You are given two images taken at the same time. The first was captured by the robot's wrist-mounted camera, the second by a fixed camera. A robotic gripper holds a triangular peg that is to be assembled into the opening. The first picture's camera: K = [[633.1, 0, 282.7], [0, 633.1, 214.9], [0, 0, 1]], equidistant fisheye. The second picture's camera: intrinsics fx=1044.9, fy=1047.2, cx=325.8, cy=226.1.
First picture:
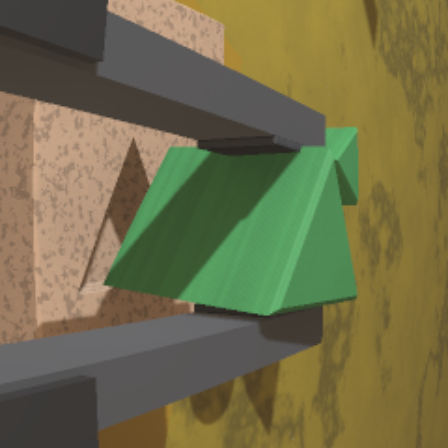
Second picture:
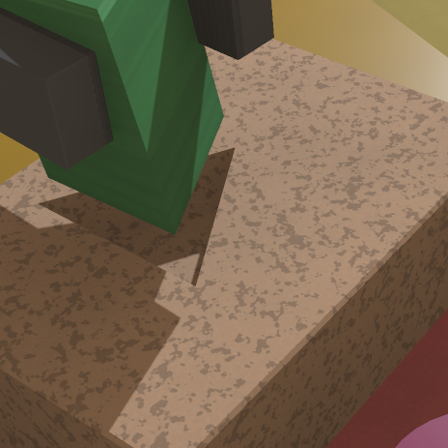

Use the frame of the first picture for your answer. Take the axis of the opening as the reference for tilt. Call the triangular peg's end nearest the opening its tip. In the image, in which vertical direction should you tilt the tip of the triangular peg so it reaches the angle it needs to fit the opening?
Down
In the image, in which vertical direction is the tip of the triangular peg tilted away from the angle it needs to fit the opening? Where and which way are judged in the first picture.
Up
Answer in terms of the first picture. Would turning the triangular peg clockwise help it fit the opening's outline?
No.
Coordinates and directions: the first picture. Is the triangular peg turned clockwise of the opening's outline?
Yes.
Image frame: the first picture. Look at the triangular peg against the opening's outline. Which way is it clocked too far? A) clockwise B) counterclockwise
A
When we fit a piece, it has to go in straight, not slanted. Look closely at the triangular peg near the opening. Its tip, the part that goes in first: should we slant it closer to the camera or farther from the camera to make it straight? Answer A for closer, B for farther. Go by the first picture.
A
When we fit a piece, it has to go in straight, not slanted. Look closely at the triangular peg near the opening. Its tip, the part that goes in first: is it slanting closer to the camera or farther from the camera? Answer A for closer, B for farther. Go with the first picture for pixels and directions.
B
